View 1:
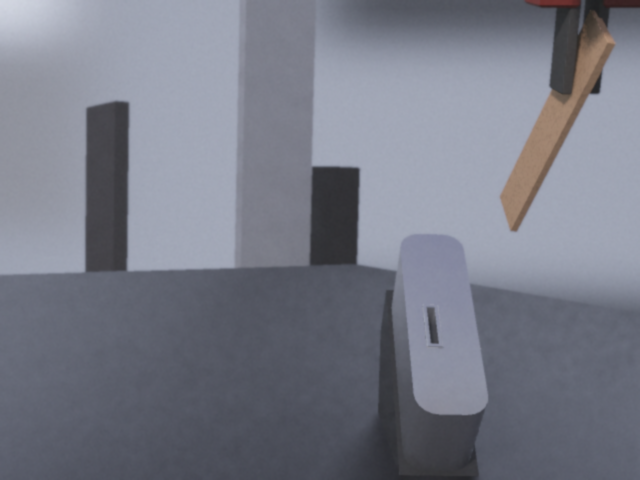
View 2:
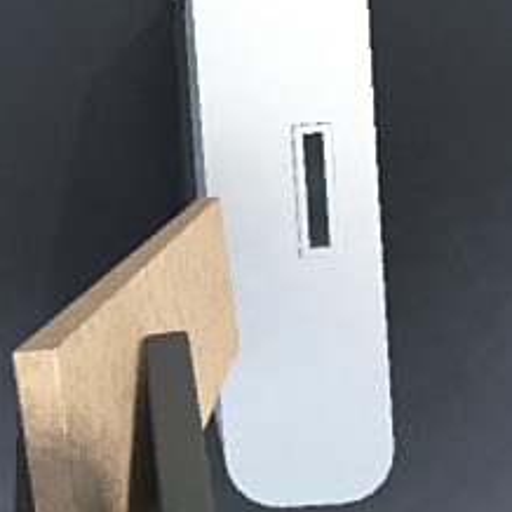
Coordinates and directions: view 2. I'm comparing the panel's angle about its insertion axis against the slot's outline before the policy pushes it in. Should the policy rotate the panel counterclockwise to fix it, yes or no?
No.
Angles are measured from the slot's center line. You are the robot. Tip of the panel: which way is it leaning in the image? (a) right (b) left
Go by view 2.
a
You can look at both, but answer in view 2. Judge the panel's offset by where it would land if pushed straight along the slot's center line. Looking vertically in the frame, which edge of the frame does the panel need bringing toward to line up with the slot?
The top edge
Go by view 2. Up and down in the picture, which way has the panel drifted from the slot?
Down
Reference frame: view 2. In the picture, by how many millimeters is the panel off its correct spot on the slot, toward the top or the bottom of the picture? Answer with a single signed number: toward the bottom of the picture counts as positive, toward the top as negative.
+6 mm
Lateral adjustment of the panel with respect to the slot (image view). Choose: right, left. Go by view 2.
Right
